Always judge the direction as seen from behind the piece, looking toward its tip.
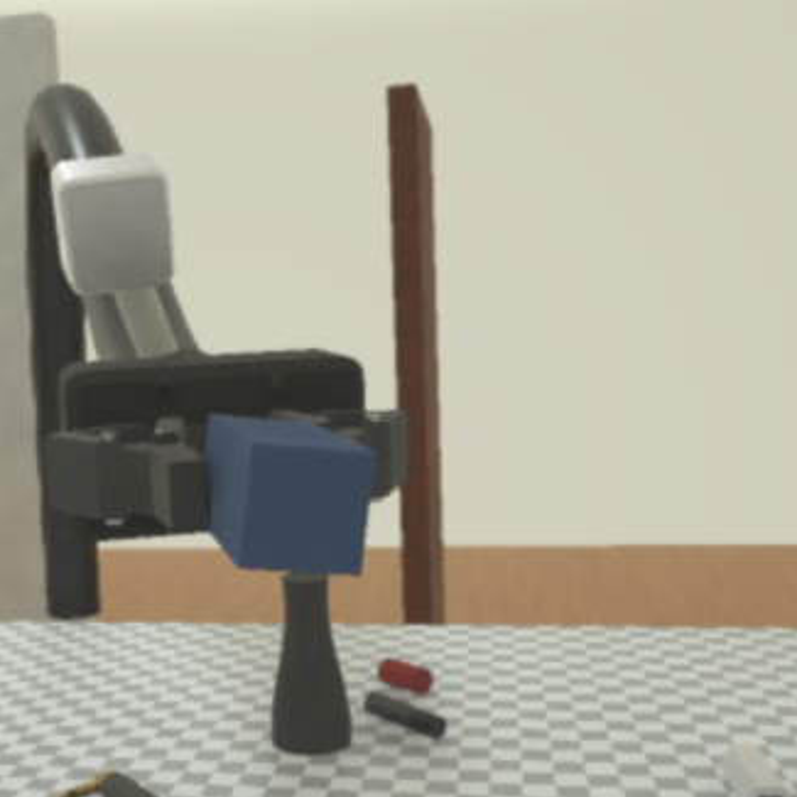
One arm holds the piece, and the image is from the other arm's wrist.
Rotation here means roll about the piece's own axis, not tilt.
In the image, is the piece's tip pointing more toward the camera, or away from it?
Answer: toward
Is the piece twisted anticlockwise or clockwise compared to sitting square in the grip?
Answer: anticlockwise
